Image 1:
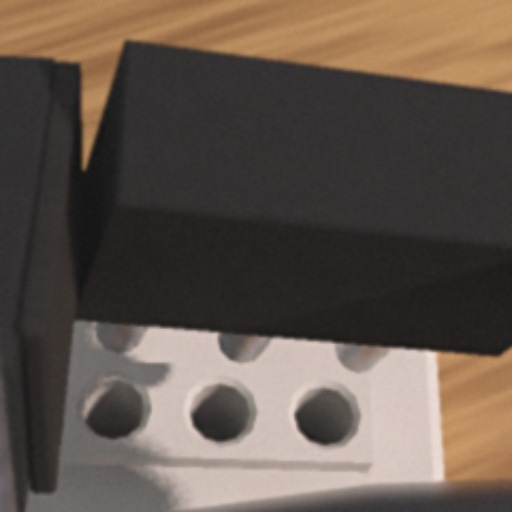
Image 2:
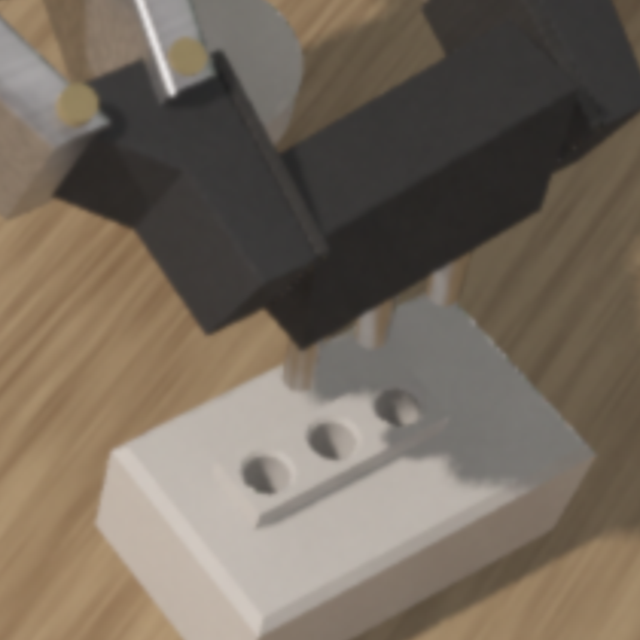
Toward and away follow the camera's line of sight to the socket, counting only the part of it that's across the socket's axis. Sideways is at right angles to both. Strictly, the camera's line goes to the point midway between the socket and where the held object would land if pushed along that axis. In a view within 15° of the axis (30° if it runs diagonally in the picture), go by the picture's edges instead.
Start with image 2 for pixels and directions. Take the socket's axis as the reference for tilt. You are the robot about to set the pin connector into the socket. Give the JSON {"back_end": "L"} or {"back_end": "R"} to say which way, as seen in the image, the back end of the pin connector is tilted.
{"back_end": "L"}

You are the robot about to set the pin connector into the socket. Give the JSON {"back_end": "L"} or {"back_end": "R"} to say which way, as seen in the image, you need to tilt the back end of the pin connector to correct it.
{"back_end": "R"}

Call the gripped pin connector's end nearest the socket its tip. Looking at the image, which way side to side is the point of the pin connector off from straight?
Right

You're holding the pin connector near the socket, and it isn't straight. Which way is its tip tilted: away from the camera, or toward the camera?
away

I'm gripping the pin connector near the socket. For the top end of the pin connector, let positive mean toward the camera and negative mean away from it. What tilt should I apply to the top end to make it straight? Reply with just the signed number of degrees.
-6
